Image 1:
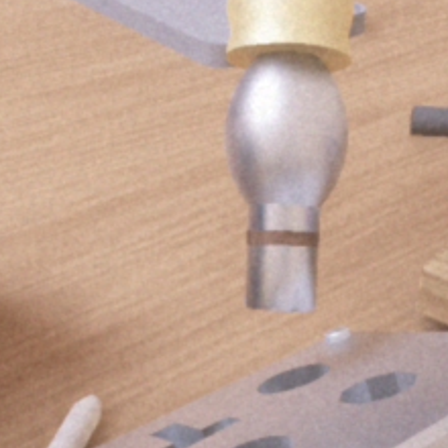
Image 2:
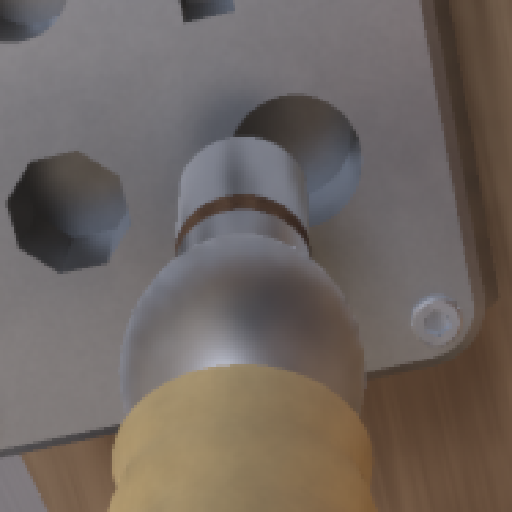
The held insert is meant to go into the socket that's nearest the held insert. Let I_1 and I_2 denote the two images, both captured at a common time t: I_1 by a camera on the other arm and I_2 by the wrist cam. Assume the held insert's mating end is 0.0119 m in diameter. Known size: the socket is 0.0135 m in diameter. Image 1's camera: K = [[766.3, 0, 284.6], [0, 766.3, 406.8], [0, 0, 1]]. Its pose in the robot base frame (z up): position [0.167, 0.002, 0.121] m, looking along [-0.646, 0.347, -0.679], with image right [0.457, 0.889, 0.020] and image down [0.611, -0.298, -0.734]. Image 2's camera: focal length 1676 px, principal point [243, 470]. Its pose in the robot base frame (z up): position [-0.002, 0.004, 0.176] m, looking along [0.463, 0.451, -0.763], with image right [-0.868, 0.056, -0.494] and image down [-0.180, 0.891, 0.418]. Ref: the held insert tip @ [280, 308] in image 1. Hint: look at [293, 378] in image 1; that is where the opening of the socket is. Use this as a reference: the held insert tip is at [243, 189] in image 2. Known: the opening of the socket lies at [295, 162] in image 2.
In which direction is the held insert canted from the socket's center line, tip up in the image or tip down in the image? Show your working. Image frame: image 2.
Tip at [243, 189]
30 mm back along its center line: [242, 394]
If it were straight, that would be at [246, 271]
The difference has a component of 129.8 px down in the image
At about 12.35 px/mm, that's 129.8 / 12.35 = 10.5 mm
Its back end leans asin(10.5 / 30) = 20° that way, so its tip points up in the image
Answer: Up

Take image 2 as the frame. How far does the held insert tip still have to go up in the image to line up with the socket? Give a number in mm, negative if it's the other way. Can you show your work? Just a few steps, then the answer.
Tip at [243, 189], socket at [295, 162]
Gap along the axis ≈ 13.4 mm
Pushed straight in, it lands at [241, 161]
Its miss has a component of 0.9 px up in the image
Scale that way ≈ 9.96 px/mm
Offset = 0.9 / 9.96 = 0.1 mm
Answer: -0.1
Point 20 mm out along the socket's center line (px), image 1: [258, 269]
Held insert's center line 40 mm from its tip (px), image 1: [288, 50]
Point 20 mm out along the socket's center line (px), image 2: [303, 206]
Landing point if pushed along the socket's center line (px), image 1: [303, 382]

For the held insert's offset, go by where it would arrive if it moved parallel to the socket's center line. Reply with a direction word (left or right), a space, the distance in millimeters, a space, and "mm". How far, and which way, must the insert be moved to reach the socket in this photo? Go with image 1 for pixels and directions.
left 1.6 mm

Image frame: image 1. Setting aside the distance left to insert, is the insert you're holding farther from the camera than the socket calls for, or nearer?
Nearer

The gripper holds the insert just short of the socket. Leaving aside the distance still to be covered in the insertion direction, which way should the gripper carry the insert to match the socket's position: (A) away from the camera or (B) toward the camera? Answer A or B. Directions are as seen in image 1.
A
